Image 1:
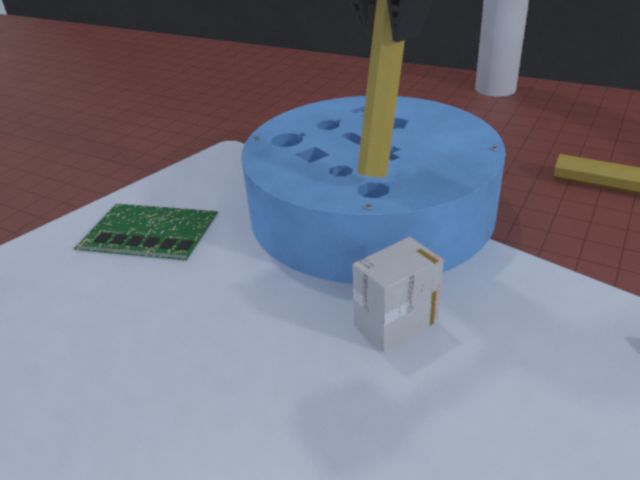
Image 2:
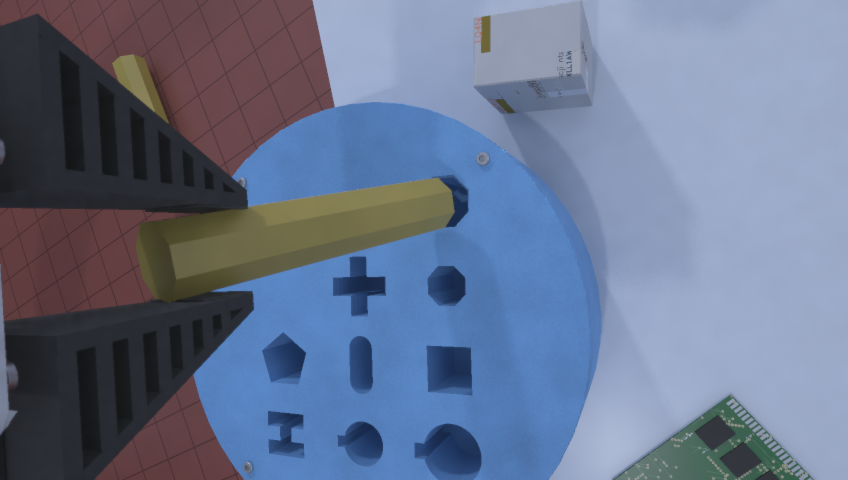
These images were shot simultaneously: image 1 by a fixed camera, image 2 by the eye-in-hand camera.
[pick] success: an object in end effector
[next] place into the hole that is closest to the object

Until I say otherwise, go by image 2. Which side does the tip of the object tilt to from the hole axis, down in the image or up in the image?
Up
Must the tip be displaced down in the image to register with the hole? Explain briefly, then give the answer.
Tip at (433, 203), hole at (443, 202)
Gap along the axis ≈ 10.7 mm
Pushed straight in, it lands at (442, 205)
Its miss has a component of 3.0 px down in the image
Scale that way ≈ 2.42 px/mm
Offset = 3.0 / 2.42 = 1.2 mm
Answer: No
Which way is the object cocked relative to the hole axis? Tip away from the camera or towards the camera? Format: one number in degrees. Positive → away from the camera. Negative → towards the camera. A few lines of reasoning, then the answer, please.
Tip at (433, 203)
50 mm back along its center line: (336, 223)
If it were straight, that would be at (374, 191)
The difference has a component of 36.2 px away from the camera
At about 2.76 px/mm, that's 36.2 / 2.76 = 13.1 mm
Its rear end leans asin(13.1 / 50) = 15° that way, so its tip points towards the camera
Answer: -15
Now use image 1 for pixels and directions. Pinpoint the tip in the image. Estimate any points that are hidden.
(372, 174)
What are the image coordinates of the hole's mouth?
(372, 189)
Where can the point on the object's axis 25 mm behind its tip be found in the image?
(376, 136)
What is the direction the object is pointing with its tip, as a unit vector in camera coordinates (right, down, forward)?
[-0.10, 0.96, 0.27]
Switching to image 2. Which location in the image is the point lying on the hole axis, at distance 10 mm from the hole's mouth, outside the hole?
(434, 200)
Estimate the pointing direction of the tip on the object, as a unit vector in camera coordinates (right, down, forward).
[0.64, -0.18, 0.74]
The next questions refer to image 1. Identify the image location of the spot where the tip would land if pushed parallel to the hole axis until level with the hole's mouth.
(372, 188)
